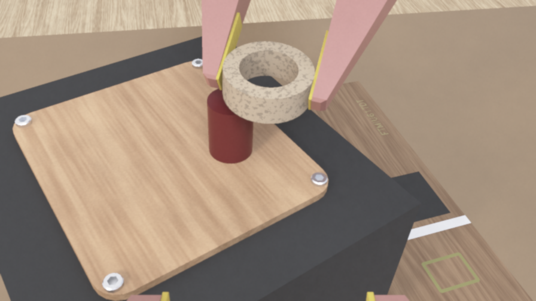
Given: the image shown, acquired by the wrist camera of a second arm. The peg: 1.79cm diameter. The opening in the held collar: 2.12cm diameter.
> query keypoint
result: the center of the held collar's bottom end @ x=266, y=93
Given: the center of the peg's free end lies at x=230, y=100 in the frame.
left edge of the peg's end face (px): x=207, y=99
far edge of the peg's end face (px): x=231, y=86
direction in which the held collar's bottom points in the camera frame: [-0.06, 0.68, 0.73]
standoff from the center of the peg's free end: 4.8 mm
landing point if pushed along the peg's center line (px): x=266, y=103

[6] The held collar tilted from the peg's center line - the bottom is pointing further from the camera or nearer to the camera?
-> further

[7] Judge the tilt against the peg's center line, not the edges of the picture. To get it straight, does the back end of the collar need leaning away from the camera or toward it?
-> Away from the camera

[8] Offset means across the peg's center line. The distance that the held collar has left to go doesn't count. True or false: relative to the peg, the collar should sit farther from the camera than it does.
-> True

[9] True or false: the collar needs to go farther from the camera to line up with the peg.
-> True
